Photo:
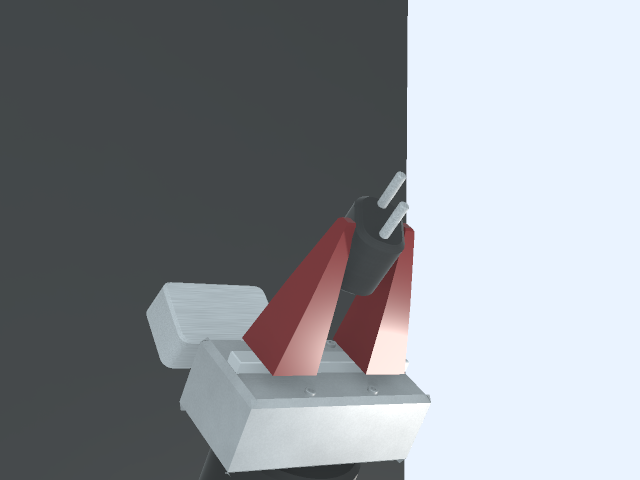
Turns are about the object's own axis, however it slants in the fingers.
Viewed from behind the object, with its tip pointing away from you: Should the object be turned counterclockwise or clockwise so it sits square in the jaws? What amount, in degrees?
clockwise, 23°
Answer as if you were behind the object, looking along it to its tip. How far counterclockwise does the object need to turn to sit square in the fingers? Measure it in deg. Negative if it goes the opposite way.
-23
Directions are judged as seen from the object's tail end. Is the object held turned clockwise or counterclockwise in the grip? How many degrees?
counterclockwise, 23°
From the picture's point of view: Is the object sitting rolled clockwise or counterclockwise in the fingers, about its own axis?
clockwise
